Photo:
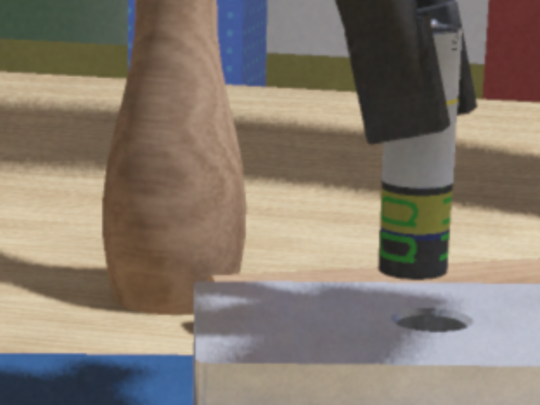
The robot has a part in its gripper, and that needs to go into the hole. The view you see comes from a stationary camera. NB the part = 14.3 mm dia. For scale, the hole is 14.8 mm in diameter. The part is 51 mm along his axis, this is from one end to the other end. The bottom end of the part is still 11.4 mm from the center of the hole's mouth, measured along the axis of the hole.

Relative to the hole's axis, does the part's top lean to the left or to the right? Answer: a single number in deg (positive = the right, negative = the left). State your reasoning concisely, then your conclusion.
Tip at (412, 271)
20 mm back along its center line: (417, 176)
If it were straight, that would be at (417, 176)
The difference has a component of 0.0 px to the right
At about 4.98 px/mm, that's 0.0 / 4.98 = 0.0 mm
Its top leans asin(0.0 / 20) = 0° that way
So: 0
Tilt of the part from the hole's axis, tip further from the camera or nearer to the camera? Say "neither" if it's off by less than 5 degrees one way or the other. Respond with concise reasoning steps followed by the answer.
If it were straight, the part would be seen about 75° from end-on
It's seen about 75° from end-on
Its top leans 75 - 75 = 0°
So: neither
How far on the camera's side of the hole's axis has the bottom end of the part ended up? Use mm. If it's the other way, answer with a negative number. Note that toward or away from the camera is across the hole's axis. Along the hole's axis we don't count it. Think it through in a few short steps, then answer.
Tip at (412, 271), hole at (432, 319)
Gap along the axis ≈ 11.4 mm
Pushed straight in, it lands at (409, 324)
Its miss has a component of 6.1 px nearer to the camera
Scale that way ≈ 1.4 px/mm
Offset = 6.1 / 1.4 = 4.4 mm
So: 4.4
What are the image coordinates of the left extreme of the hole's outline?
(396, 317)
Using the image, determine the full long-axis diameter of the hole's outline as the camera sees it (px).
71 px
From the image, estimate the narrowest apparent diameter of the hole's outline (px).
20 px
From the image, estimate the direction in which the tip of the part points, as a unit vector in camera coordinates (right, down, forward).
[-0.01, 0.95, 0.32]
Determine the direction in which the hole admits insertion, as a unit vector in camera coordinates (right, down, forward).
[-0.01, 0.95, 0.32]
